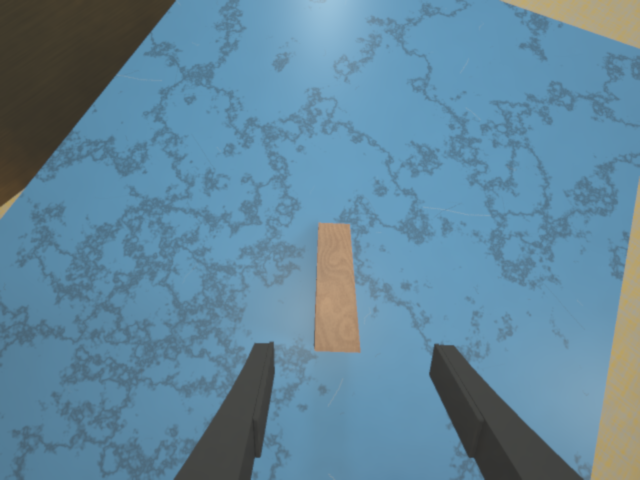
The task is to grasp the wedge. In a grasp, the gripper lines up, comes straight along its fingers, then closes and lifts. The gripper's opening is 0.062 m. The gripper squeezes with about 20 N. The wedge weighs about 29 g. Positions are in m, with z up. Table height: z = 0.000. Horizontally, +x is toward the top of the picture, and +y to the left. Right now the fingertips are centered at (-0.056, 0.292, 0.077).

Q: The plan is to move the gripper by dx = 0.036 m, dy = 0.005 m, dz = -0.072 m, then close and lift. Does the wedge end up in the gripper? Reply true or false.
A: true

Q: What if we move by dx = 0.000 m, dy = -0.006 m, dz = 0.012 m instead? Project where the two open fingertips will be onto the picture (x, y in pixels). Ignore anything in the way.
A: (287, 360) and (459, 362)

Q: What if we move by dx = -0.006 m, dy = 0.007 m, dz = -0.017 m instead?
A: (262, 368) and (402, 369)
